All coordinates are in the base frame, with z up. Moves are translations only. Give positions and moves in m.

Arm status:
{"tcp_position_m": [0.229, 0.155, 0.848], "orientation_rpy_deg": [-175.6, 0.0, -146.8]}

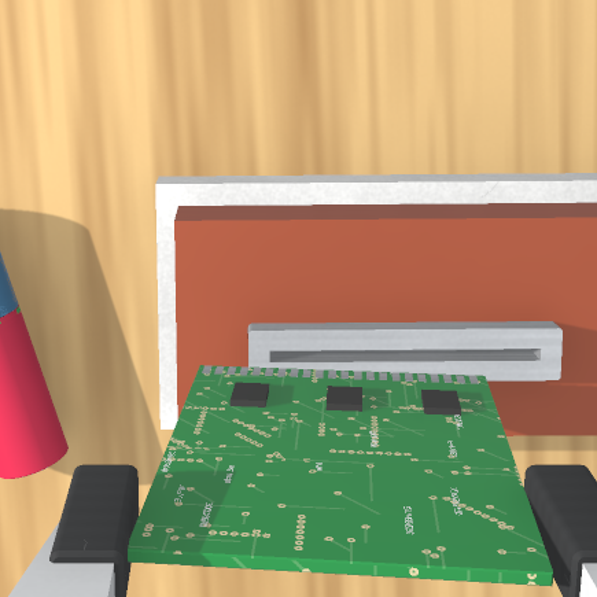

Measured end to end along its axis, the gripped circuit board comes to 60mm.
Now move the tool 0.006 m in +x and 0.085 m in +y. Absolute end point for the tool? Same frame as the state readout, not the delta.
[0.235, 0.240, 0.848]
